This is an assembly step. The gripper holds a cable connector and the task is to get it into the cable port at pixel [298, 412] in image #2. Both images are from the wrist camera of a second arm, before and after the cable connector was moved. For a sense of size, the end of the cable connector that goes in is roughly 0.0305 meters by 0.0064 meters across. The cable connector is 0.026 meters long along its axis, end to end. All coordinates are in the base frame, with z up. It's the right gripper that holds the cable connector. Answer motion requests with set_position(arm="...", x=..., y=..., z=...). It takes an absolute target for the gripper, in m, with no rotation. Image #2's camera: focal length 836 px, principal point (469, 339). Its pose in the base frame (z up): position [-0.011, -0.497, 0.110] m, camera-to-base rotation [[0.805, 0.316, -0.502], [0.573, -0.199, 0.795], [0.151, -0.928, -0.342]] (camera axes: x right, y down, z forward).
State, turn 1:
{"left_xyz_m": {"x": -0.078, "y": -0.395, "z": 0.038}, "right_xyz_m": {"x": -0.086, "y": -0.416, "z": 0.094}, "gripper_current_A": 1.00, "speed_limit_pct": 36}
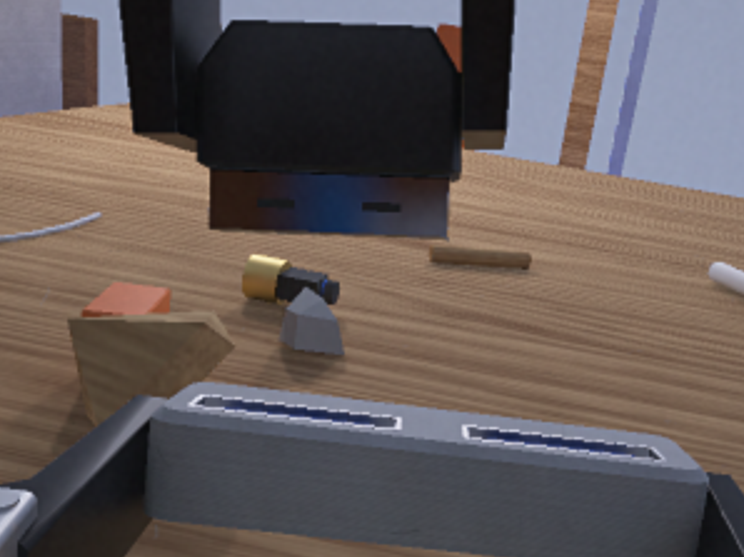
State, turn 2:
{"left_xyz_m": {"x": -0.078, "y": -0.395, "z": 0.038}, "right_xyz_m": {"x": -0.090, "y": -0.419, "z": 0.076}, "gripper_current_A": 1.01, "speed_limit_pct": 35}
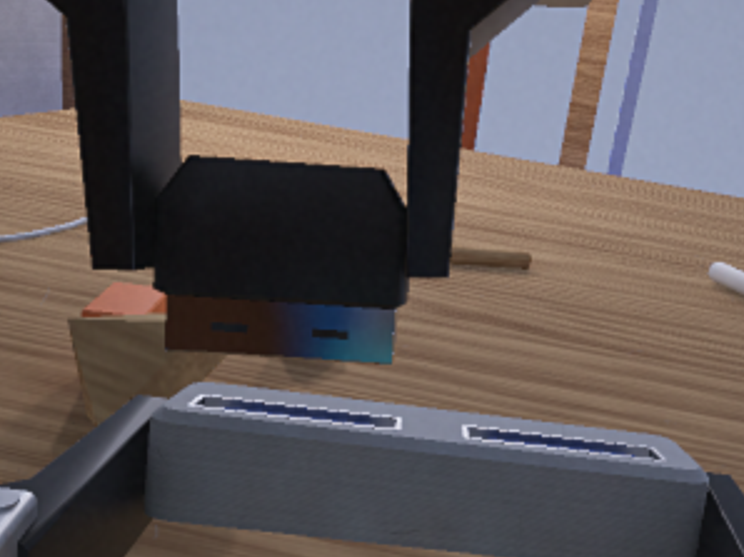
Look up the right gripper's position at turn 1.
{"x": -0.086, "y": -0.416, "z": 0.094}

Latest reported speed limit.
35%
